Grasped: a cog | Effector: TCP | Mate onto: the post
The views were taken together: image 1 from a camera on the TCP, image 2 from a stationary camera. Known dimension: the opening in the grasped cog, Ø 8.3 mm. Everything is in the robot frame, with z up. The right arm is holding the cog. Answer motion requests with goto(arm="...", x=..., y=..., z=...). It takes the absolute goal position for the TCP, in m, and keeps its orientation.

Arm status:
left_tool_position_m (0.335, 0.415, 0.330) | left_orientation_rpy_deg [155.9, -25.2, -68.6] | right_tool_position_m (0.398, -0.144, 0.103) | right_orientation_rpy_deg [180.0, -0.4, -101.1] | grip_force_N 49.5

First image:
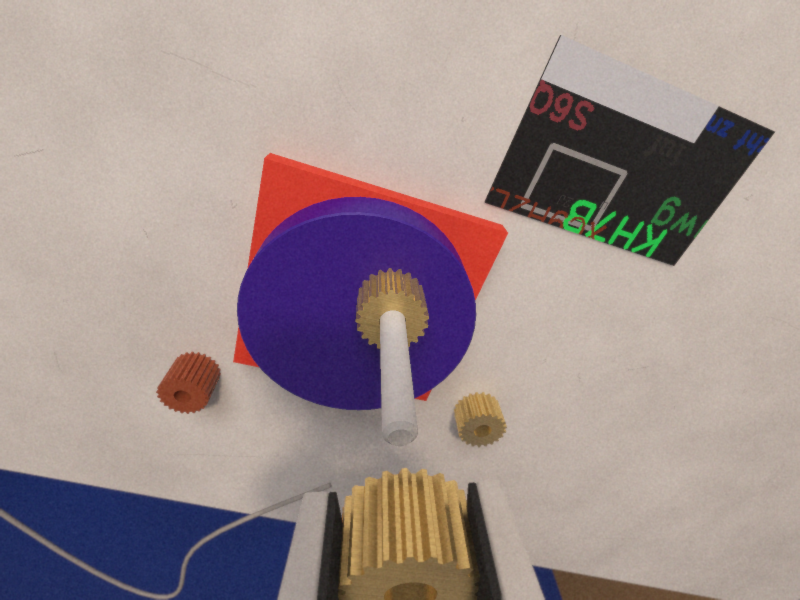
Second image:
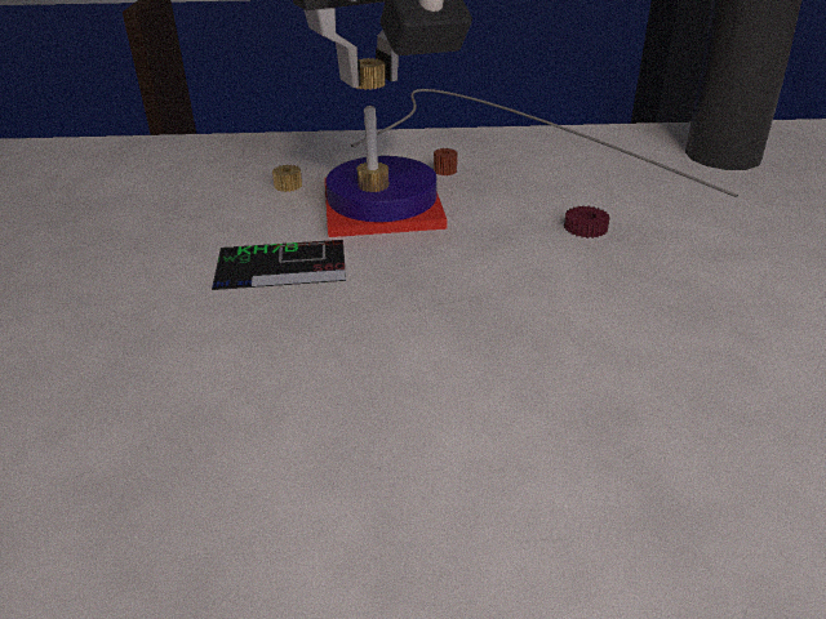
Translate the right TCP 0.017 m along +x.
goto(arm="right", x=0.415, y=-0.144, z=0.103)
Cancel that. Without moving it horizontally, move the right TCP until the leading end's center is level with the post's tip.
goto(arm="right", x=0.398, y=-0.144, z=0.087)
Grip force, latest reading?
49.5 N
